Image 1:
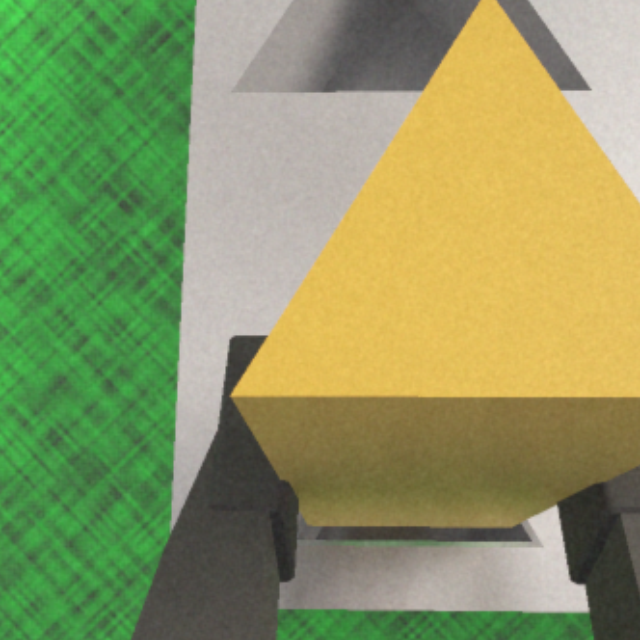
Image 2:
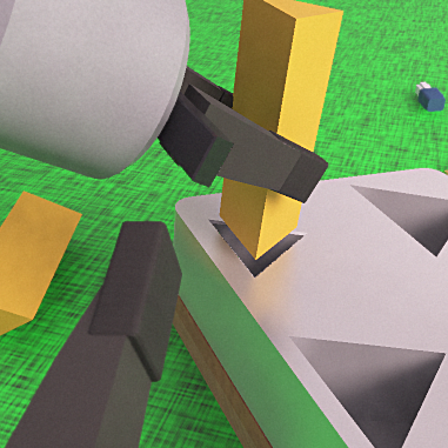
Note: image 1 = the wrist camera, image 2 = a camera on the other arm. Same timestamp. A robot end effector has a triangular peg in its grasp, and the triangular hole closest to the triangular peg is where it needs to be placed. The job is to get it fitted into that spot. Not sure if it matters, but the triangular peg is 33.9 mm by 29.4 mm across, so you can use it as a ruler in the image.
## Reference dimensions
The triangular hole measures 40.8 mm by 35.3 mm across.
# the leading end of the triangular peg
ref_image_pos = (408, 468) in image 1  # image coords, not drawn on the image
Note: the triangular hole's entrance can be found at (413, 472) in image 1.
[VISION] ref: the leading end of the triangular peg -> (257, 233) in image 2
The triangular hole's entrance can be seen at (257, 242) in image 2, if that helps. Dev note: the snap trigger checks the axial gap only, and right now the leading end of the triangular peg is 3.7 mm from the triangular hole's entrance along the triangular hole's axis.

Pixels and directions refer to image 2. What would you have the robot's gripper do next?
It's lined up and straight, so slide it straight in.
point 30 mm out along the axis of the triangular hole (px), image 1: (429, 442)
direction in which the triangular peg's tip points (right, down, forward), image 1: [0.03, 0.21, 0.98]
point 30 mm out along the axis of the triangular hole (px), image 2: (267, 178)
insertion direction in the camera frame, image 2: [-0.18, 0.78, 0.60]
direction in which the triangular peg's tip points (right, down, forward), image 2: [-0.19, 0.79, 0.59]
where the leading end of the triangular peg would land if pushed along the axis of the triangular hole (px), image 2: (256, 240)
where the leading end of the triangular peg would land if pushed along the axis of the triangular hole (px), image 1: (407, 471)
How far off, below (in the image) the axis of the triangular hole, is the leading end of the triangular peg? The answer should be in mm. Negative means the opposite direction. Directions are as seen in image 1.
-0.1
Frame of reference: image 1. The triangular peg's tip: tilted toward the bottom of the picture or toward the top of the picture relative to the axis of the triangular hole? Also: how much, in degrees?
down, 1.0 degrees
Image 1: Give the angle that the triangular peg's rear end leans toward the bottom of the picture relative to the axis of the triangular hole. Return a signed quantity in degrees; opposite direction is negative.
-1.0
